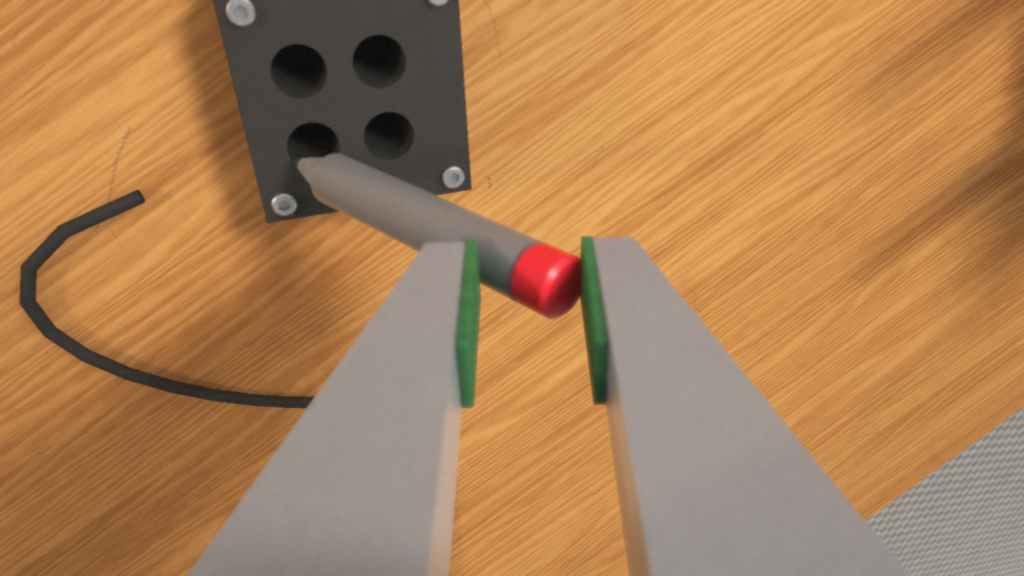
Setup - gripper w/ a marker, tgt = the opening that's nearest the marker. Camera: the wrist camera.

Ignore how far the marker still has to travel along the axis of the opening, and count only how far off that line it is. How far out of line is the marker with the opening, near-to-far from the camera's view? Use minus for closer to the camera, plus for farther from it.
+1.9 mm

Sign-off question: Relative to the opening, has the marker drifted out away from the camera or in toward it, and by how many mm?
Out away from the camera, 1.9 mm

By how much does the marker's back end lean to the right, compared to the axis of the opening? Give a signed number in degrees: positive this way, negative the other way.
29

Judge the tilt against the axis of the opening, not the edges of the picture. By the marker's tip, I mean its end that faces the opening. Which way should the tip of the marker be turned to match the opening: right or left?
Right

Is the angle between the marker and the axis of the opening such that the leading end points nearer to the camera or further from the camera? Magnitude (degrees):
1° further

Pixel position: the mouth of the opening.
[313, 147]

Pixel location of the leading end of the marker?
[294, 160]

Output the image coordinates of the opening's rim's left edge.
[287, 150]

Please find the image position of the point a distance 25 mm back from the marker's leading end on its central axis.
[352, 188]

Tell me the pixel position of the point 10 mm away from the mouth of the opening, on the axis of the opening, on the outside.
[317, 162]

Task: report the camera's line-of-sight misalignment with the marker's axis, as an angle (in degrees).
35

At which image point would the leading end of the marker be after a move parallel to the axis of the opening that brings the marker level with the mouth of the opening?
[294, 156]

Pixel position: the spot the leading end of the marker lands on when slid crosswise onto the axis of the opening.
[314, 150]

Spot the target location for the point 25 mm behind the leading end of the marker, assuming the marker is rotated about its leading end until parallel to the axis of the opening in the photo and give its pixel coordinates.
[301, 202]
